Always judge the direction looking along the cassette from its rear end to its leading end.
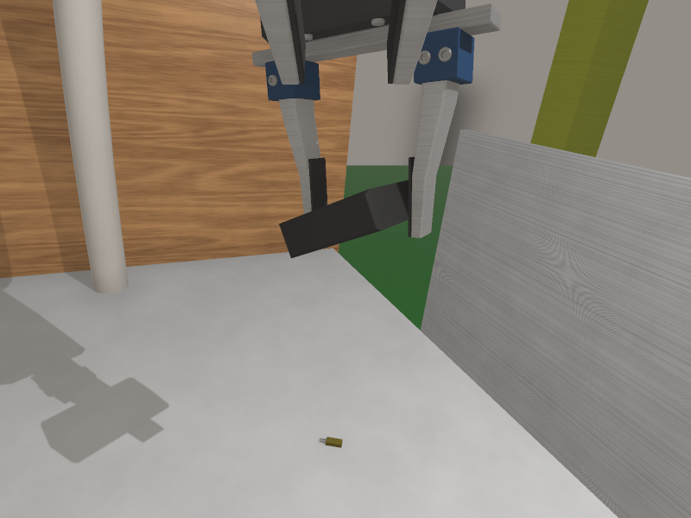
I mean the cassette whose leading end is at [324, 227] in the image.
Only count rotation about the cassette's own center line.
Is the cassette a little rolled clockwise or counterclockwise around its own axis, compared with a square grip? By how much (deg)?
20 deg clockwise
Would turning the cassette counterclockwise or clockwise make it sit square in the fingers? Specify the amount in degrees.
20 deg counterclockwise
